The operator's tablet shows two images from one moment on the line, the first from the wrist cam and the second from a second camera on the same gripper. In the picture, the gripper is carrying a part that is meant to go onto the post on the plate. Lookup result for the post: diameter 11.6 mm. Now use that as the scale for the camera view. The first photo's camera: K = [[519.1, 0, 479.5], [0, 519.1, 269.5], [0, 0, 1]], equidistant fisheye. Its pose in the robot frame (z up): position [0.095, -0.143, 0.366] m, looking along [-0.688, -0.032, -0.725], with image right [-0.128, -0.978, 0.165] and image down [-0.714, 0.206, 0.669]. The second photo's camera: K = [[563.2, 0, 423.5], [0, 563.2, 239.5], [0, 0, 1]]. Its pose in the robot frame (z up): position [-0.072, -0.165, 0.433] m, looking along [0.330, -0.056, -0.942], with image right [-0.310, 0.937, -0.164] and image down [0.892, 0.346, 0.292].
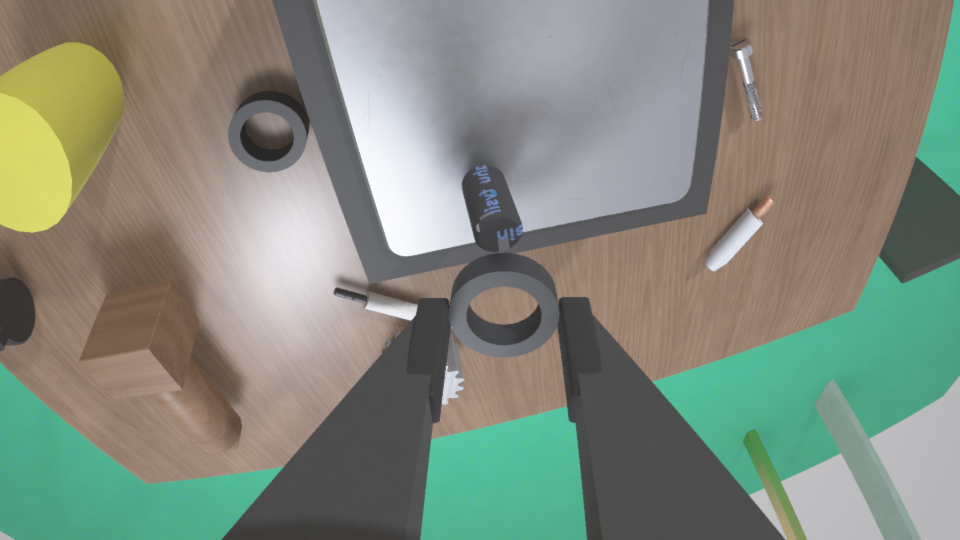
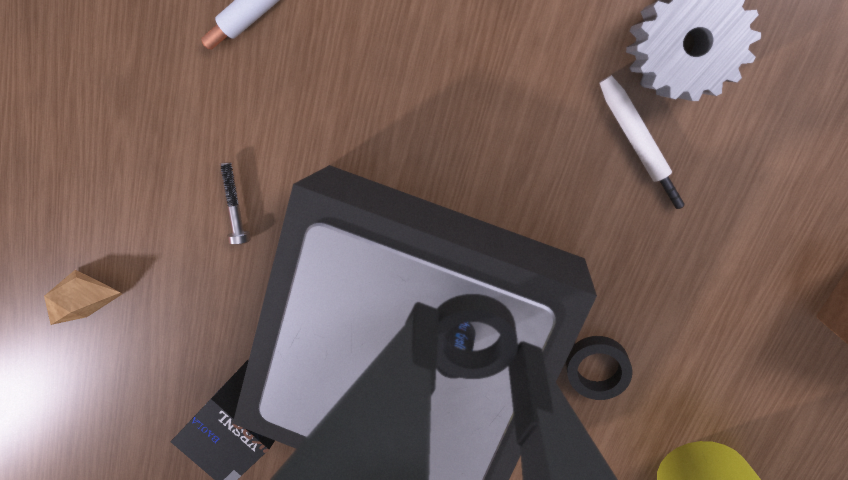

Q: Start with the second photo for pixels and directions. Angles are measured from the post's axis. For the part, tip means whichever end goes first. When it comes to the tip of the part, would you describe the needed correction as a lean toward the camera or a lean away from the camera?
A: Away

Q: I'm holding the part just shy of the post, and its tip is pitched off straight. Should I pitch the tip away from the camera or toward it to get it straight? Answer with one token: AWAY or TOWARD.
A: AWAY

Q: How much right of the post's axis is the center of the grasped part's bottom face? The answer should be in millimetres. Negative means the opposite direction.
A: 3.8

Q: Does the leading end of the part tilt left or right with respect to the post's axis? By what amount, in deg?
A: left, 8°

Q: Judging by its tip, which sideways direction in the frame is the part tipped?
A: Left

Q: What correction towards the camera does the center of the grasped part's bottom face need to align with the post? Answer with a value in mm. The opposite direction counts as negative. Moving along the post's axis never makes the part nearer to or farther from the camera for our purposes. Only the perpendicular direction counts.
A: -15.7

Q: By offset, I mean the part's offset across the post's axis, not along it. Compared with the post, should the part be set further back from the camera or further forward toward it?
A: Further back
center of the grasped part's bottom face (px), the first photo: (503,296)
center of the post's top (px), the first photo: (499,234)
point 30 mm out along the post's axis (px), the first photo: (529,333)
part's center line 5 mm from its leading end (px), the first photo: (504,309)
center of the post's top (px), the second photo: (451,363)
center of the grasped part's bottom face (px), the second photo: (472,328)
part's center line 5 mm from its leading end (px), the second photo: (472,339)
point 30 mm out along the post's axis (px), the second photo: (438,420)
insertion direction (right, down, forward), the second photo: [0.16, -0.29, 0.94]
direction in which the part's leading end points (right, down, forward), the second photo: [0.05, -0.50, 0.86]
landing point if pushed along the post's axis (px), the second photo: (473,322)
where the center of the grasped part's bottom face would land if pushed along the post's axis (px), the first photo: (500,285)

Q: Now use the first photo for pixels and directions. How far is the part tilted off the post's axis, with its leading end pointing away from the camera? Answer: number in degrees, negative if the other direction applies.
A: 12

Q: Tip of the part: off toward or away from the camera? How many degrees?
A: Away, 12°
